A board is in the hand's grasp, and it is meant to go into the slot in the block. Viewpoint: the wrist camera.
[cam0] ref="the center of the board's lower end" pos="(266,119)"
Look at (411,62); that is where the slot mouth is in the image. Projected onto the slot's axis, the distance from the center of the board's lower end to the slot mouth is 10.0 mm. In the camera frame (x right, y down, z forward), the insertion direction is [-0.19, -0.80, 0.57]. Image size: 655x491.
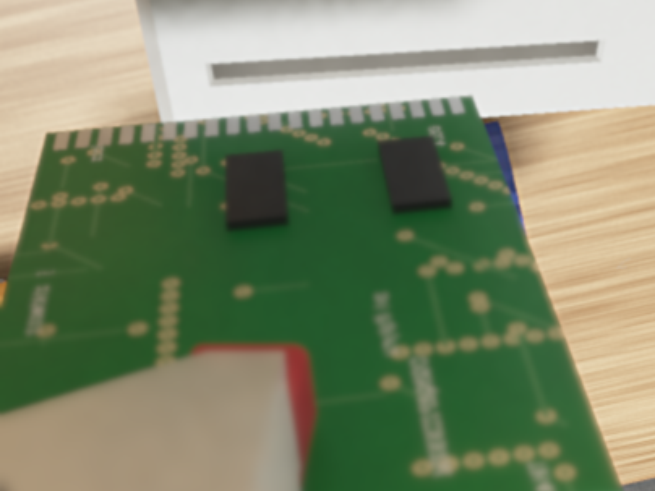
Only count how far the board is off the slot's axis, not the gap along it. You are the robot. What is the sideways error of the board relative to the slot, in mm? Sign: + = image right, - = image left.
-15.7 mm
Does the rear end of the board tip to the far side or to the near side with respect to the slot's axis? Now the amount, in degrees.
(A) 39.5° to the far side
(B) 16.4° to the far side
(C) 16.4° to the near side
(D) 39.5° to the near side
C
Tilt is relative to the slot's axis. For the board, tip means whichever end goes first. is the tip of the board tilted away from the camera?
yes
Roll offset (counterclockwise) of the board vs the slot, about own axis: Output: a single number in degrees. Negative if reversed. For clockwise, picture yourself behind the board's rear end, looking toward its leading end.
1.7
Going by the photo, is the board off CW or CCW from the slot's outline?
It's off 1.7° CCW.
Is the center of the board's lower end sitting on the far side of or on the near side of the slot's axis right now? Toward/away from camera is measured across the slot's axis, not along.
Near side
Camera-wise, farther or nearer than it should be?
Nearer
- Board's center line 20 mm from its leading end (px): (272,224)
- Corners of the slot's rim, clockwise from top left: (210,66), (600,43), (597,58), (213,82)
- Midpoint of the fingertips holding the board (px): (264,426)
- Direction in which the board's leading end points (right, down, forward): [-0.20, -0.60, 0.78]
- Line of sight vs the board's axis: 26.4°
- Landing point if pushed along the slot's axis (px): (260,53)
